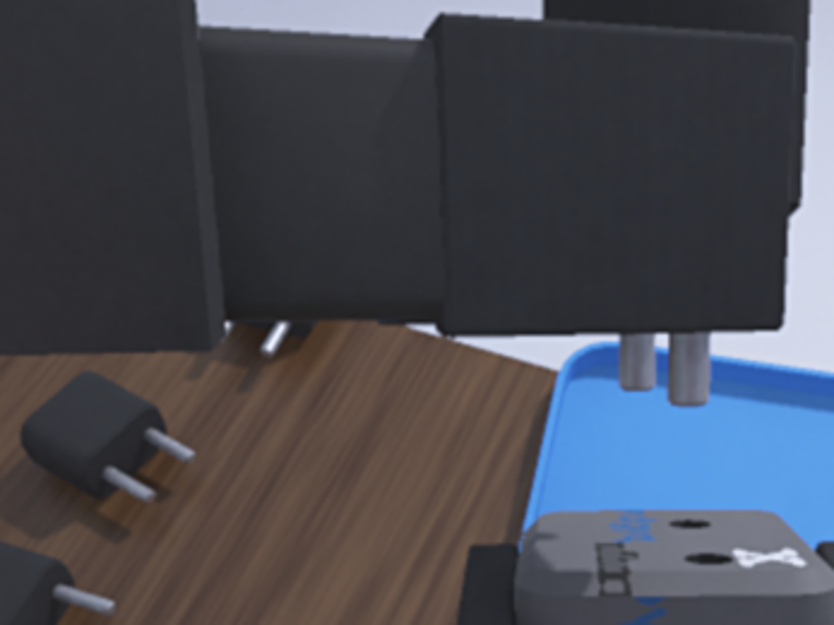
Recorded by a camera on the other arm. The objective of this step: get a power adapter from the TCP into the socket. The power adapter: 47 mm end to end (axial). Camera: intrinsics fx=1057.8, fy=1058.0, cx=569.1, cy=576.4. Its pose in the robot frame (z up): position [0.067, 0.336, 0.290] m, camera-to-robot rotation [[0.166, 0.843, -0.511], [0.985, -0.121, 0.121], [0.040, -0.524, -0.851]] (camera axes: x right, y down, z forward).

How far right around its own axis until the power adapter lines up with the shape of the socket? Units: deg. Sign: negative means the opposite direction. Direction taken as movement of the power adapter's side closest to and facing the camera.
-13
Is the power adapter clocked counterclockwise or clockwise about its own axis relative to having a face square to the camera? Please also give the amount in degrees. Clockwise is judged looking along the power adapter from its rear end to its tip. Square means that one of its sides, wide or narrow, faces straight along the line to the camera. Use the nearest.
18° counterclockwise
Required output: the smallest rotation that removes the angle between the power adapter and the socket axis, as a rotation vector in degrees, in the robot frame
[0, 0, 0]
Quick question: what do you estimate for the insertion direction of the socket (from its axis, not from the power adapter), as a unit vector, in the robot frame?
[0.68, -0.08, -0.73]
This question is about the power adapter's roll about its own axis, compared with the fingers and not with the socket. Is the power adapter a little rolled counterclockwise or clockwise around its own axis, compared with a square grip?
Clockwise
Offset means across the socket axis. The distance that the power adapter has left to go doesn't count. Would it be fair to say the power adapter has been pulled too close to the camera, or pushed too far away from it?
pulled
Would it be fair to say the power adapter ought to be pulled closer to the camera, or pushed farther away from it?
pushed
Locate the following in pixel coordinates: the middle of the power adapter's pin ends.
(660, 397)
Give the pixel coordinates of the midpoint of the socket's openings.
(698, 540)
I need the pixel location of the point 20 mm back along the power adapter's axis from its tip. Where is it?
(663, 212)
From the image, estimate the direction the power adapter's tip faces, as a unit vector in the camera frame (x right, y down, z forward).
[0.01, 0.97, 0.26]
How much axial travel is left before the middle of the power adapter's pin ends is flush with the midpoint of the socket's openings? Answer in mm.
17.9 mm
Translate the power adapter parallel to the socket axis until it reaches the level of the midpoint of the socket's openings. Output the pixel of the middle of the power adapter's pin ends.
(658, 549)
